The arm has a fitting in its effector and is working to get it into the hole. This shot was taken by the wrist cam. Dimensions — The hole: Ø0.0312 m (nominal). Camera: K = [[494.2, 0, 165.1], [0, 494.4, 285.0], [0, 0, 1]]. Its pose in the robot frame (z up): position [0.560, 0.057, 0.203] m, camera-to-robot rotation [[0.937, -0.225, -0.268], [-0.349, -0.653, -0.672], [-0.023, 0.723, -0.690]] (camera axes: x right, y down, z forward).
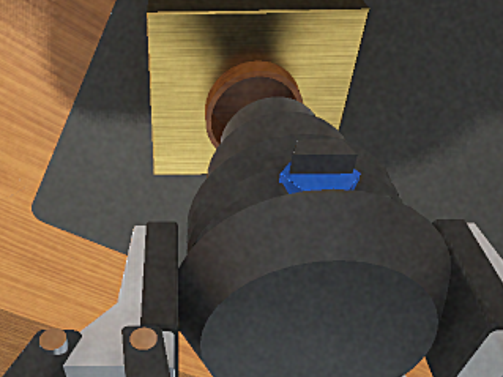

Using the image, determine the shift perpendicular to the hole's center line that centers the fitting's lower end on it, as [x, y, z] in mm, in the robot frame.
[-3.4, -6.4, 0.0]
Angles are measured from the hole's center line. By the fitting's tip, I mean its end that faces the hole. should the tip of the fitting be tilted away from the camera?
no
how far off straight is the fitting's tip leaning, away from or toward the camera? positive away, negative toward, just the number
+2°
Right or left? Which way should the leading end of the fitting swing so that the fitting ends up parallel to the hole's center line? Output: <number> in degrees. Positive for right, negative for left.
0
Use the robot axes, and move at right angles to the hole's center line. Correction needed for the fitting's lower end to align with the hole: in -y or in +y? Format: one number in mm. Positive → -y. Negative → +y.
6.4
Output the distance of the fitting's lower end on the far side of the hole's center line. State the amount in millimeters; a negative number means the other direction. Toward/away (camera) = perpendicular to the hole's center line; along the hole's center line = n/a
-6.5
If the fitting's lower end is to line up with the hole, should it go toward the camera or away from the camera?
Away
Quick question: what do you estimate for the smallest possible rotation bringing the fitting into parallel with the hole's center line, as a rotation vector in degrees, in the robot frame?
[2, 0, 0]
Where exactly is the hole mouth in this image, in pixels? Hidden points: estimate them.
(254, 119)
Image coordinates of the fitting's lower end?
(269, 143)
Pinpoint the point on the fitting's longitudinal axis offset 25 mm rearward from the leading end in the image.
(279, 189)
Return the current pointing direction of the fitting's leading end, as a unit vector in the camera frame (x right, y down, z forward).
[0.04, -0.70, 0.71]
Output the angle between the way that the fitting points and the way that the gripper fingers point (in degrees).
3
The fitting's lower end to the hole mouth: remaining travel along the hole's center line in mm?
28.5 mm
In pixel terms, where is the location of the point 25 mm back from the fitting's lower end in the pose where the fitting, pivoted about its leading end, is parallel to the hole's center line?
(280, 191)
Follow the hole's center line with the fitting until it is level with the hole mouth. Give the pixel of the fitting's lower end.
(259, 100)
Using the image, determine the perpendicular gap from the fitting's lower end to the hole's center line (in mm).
7.3
